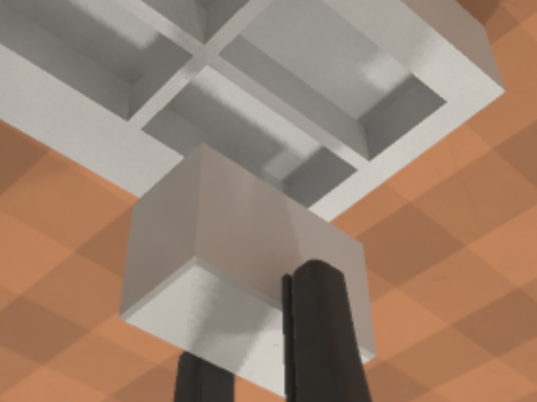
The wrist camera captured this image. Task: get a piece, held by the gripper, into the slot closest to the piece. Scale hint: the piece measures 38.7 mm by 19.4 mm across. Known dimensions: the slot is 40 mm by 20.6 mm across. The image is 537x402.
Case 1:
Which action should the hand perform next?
It's lined up and straight, so push it straight in.
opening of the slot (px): [252, 150]
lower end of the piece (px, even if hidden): [251, 221]
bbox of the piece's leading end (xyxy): [140, 143, 356, 286]
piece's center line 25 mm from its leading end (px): [251, 331]
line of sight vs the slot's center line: 42°
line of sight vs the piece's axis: 46°
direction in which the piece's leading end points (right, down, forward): [-0.03, -0.71, 0.70]
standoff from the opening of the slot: 19.7 mm
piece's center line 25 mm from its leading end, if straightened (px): [251, 331]
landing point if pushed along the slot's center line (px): [251, 150]
